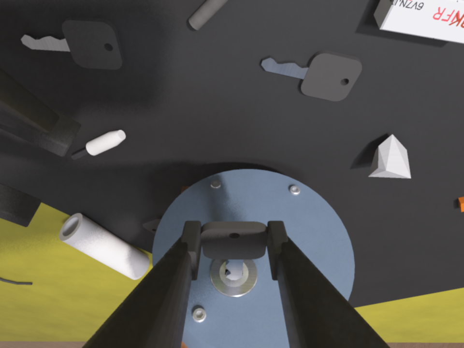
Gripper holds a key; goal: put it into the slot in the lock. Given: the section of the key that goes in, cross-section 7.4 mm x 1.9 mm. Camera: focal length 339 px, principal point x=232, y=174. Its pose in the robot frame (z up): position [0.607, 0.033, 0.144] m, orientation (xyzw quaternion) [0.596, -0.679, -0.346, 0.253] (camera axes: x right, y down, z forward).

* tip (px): x=233, y=277
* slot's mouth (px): x=233, y=272
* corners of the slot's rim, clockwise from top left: x=225, y=269, x=242, y=270, x=242, y=276, x=224, y=274
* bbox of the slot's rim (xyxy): [224, 269, 242, 276]
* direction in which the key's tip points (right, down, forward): [0.00, 0.64, 0.77]
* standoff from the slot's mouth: 2.0 mm
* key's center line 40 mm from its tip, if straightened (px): x=237, y=233
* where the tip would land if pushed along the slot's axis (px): x=233, y=279

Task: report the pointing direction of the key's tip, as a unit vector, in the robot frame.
[-0.99, 0.16, 0.00]

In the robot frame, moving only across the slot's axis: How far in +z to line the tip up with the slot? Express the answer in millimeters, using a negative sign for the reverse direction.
-3.4

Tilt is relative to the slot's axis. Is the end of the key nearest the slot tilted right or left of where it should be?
right

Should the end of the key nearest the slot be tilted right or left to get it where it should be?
left

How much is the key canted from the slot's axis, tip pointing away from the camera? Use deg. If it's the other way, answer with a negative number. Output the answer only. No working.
0.0

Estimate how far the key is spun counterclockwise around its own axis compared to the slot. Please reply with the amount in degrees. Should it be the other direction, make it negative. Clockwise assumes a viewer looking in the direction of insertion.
4.0

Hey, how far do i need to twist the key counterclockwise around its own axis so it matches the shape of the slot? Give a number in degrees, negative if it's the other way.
-4.0

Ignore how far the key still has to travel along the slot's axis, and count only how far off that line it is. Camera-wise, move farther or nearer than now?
Farther
